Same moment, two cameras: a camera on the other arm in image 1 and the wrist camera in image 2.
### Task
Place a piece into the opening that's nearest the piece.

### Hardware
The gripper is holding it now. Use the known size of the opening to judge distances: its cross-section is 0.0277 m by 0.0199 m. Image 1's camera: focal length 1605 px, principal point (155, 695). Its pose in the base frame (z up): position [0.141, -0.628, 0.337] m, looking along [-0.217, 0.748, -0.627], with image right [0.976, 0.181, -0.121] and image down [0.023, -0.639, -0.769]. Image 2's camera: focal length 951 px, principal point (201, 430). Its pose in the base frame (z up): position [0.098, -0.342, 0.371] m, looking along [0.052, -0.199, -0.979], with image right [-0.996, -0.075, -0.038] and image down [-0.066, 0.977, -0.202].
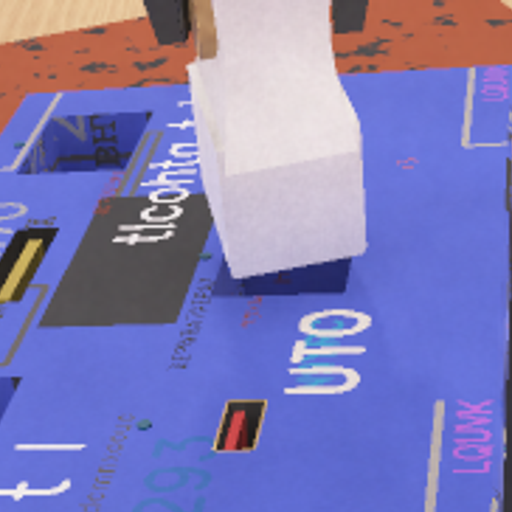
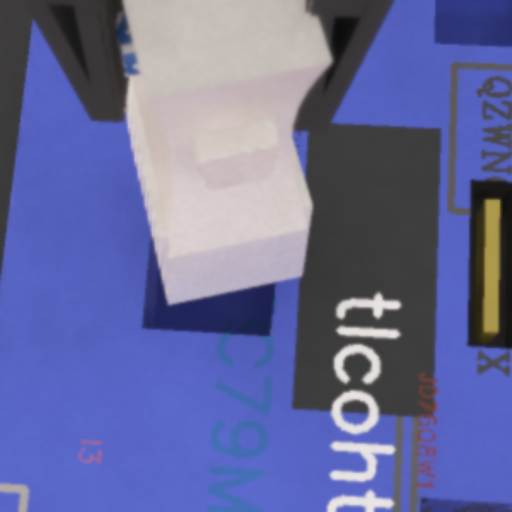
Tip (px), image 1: (281, 221)
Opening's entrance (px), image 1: (287, 254)
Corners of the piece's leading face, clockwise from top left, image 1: (207, 191), (325, 168), (362, 254), (234, 279)
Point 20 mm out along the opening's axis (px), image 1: (278, 123)
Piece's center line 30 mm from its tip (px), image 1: (263, 22)
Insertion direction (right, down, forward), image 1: [0.12, 0.77, 0.63]
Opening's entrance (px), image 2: (213, 247)
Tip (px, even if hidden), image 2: (214, 213)
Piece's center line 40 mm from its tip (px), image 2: (207, 17)
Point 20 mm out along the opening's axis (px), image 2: (209, 188)
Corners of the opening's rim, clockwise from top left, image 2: (157, 161), (282, 167), (272, 336), (141, 328)
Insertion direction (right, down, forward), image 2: [0.04, 0.20, 0.98]
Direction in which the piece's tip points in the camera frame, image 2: [0.03, 0.32, 0.95]
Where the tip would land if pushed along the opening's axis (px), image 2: (215, 231)
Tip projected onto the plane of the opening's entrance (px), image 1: (284, 261)
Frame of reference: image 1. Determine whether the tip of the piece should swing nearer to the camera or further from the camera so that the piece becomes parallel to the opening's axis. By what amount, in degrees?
Nearer, 6.8°
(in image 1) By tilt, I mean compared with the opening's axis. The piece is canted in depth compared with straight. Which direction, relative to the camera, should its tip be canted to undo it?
Toward the camera
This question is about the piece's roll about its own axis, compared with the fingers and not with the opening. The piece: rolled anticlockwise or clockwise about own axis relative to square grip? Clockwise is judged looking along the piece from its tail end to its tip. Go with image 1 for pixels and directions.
Anticlockwise
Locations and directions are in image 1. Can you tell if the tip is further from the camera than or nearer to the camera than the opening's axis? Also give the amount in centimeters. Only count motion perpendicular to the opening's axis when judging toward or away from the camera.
Nearer, 0.3 cm
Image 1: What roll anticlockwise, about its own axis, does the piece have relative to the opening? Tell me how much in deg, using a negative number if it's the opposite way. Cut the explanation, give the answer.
17.0
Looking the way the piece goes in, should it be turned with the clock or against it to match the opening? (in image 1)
With it
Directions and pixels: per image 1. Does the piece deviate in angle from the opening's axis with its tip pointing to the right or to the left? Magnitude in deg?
Right, 0.9°
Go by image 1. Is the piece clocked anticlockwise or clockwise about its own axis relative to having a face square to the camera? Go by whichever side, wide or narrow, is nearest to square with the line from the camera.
Anticlockwise
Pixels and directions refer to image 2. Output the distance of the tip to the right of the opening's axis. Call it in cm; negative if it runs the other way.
0.0
